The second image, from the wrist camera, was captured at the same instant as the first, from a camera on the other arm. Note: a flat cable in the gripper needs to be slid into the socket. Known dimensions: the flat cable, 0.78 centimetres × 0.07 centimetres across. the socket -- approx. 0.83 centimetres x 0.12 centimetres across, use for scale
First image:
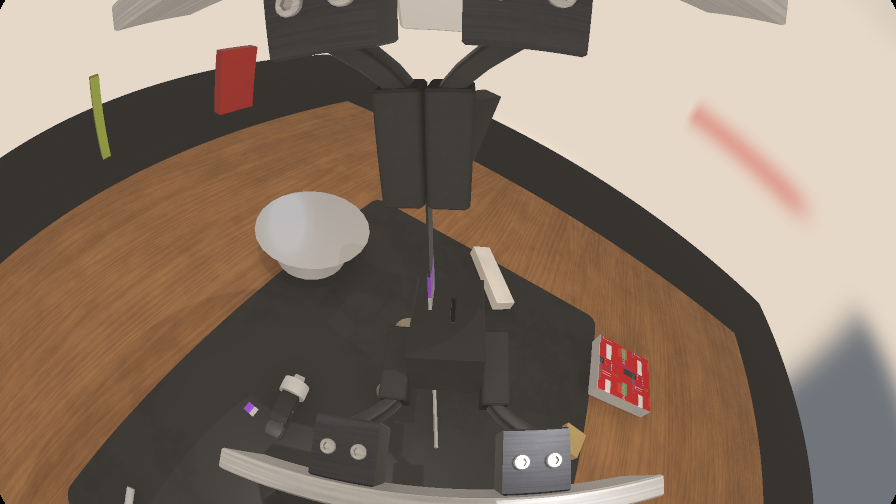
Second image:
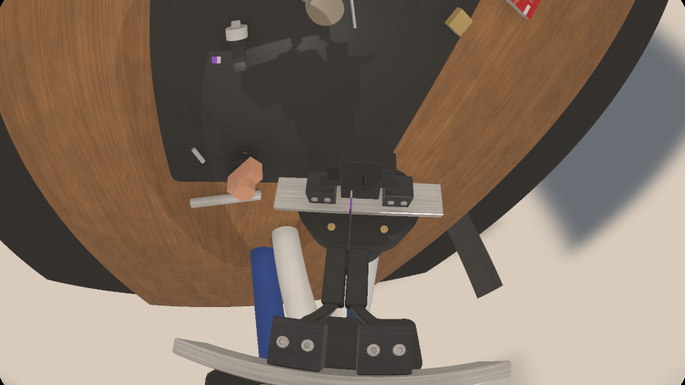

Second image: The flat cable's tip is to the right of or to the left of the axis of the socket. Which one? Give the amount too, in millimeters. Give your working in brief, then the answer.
Tip at (351, 196), socket at (363, 180)
Gap along the axis ≈ 7.1 mm
Pushed straight in, it lands at (352, 183)
Its miss has a component of 11.2 px to the left
Scale that way ≈ 2.19 px/mm
Offset = 11.2 / 2.19 = 5.1 mm
So: 5.1 mm left
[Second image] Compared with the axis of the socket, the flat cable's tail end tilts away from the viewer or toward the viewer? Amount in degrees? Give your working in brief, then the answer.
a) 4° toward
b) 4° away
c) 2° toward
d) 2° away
If it were straight, the flat cable would be seen about 55° from end-on
It's seen about 51° from end-on
Its tail end leans 55 - 51 = 4° toward the viewer, so its tip points away from the viewer
So: a
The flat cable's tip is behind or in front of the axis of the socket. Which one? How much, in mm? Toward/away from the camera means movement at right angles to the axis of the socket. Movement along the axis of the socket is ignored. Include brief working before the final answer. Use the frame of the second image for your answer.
The second image: tip at (351, 196), socket at (363, 180)
The first image: tip at (431, 298), socket at (453, 309)
Let g be the gap along the axis, d the offset away from the second image's camera, and s the offset to the right in the second image
s ≈ -5.1 mm
In the second image it looks 7.2 mm out along the axis: 0.77 g + 0.63 d + 0.02 s = 7.2
In the first image it looks 2.5 mm out along the axis: 0.64 g - 0.77 d - 0.02 s = 2.5
Solving: g = 7.2 mm, d = 2.8 mm
So: 2.8 mm behind
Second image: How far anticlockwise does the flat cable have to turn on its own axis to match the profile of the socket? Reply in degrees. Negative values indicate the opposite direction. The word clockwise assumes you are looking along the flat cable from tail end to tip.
0
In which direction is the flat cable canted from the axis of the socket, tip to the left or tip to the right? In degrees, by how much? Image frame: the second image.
0°
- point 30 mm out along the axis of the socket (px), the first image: (455, 211)
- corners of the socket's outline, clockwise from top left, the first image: (451, 297), (455, 297), (454, 321), (449, 321)
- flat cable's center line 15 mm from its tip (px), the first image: (430, 247)
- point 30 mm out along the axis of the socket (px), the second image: (361, 241)
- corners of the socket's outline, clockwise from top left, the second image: (362, 174), (365, 174), (364, 186), (361, 185)
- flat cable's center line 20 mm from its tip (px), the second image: (349, 235)
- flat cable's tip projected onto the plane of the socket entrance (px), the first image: (432, 316)
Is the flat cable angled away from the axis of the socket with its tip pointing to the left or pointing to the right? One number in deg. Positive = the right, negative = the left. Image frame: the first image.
0
